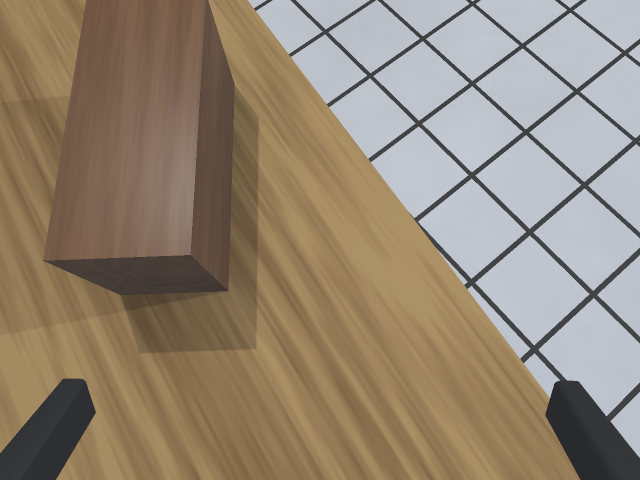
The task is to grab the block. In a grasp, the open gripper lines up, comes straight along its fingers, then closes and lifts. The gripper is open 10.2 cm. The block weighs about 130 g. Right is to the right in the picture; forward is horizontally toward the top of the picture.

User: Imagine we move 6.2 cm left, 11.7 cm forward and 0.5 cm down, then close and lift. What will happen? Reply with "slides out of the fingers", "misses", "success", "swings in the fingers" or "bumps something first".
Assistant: misses
